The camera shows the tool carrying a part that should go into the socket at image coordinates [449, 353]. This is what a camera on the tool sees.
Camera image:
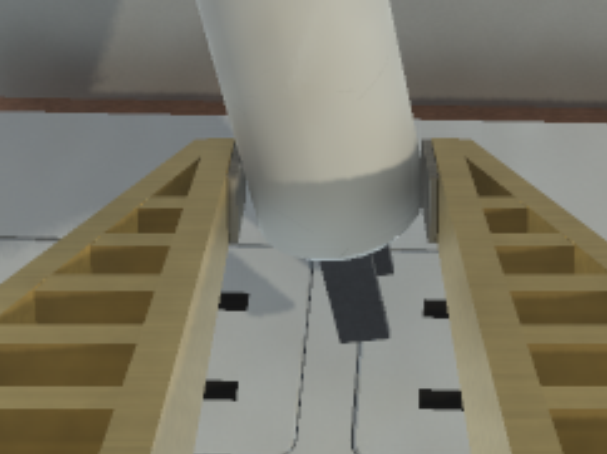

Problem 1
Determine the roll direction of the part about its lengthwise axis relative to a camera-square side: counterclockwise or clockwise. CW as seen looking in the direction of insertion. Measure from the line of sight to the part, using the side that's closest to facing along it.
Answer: clockwise

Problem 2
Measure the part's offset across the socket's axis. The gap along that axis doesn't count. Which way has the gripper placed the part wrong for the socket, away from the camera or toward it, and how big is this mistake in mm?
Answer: Away from the camera, 5.1 mm.

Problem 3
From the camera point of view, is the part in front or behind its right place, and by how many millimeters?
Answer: Behind, 5.1 mm

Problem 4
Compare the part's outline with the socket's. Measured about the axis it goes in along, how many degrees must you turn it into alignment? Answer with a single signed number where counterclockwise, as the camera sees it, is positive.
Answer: -4 degrees

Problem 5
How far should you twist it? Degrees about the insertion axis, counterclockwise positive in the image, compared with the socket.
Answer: -4

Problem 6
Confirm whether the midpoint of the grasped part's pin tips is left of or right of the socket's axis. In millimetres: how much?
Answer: left, 9.8 mm

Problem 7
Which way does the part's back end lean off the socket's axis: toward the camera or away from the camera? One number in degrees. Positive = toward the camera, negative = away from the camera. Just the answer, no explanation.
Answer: -26
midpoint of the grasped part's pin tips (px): (368, 306)
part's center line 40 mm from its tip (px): (305, 42)
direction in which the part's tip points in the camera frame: [0.19, 0.84, 0.50]
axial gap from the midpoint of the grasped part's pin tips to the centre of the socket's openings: 6.3 mm
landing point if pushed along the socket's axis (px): (371, 326)
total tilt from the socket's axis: 26°
